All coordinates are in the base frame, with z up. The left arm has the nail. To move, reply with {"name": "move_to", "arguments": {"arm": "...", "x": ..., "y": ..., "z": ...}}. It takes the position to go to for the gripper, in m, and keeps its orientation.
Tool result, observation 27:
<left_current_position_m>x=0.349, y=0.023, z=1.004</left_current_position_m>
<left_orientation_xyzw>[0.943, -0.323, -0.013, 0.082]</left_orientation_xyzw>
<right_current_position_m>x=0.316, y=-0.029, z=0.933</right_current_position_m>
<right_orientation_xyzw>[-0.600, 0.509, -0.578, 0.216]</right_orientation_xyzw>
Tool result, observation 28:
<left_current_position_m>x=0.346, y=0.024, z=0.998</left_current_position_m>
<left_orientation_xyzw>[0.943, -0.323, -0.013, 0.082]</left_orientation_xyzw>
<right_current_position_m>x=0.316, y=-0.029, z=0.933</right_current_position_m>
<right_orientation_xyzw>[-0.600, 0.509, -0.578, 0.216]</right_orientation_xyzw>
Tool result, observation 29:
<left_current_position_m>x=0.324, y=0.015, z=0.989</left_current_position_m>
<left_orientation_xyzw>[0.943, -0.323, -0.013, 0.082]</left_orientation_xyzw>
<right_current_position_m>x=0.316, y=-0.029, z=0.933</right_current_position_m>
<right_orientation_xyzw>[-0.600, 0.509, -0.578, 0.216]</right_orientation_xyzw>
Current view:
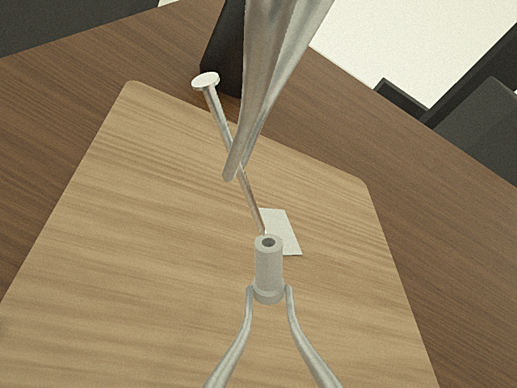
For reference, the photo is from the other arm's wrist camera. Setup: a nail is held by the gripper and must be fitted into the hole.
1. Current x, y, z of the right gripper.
x=0.316, y=-0.029, z=0.933

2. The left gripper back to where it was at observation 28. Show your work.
Now at x=0.324, y=0.015, z=0.989
Move by x=0.022, y=0.009, z=0.009
x: 0.324 + 0.022 = 0.346
y: 0.015 + 0.009 = 0.024
z: 0.989 + 0.009 = 0.998
Answer: {"name": "move_to", "arguments": {"arm": "left", "x": 0.346, "y": 0.024, "z": 0.998}}

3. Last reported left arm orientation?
[0.943, -0.323, -0.013, 0.082]
